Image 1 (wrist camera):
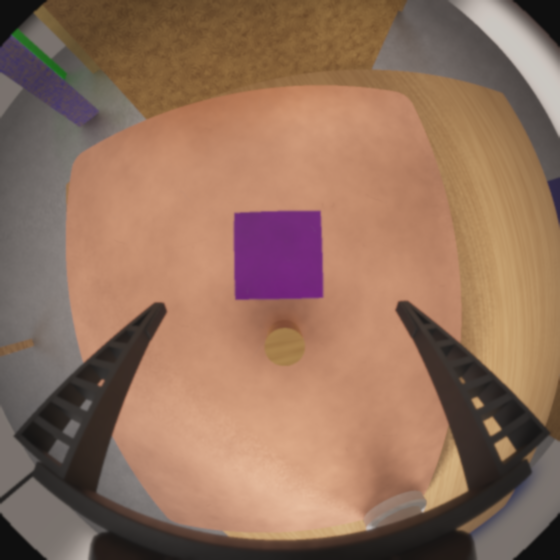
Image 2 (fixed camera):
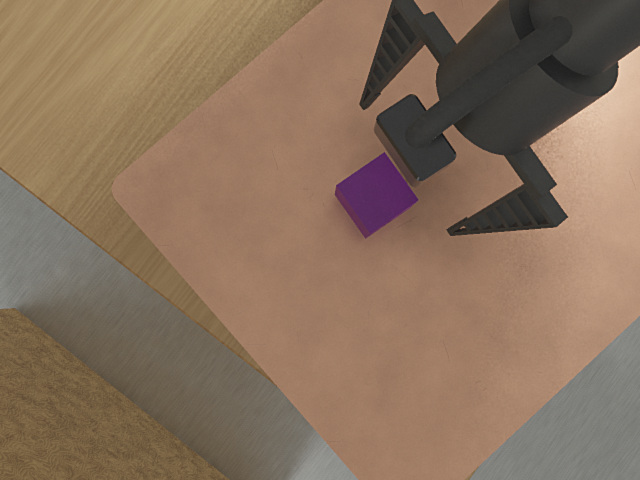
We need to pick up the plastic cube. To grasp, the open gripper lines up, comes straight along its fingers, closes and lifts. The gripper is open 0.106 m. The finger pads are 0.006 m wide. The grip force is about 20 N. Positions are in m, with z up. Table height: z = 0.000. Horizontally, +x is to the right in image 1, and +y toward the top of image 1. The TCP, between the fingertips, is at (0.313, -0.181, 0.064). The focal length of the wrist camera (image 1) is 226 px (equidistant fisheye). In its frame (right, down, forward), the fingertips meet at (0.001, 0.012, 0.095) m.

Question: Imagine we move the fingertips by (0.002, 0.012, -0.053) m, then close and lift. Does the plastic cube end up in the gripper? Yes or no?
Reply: Yes

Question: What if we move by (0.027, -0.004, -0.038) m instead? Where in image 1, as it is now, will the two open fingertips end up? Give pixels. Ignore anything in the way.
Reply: (238, 305) and (404, 302)

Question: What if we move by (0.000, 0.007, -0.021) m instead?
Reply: (183, 288) and (378, 287)

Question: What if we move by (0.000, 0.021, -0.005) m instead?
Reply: (170, 262) and (391, 260)

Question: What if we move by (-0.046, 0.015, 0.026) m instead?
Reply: (62, 275) and (305, 270)
